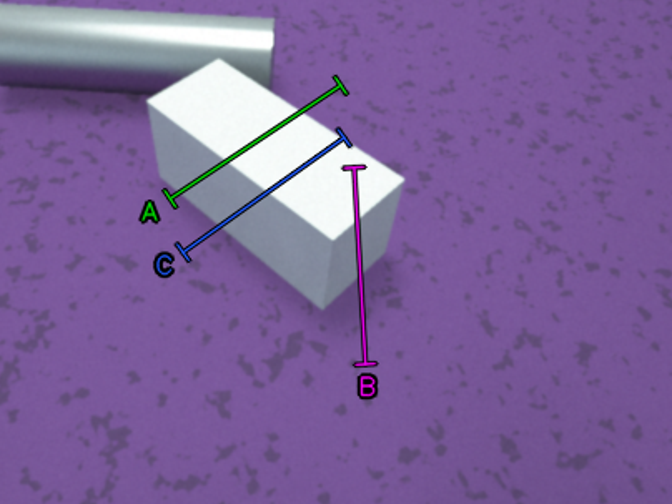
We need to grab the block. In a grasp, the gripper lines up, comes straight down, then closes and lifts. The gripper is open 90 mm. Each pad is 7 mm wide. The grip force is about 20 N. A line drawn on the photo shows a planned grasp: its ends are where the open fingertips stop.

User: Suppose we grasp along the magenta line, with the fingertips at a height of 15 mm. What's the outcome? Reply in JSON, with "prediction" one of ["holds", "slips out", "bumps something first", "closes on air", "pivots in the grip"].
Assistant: {"prediction": "slips out"}
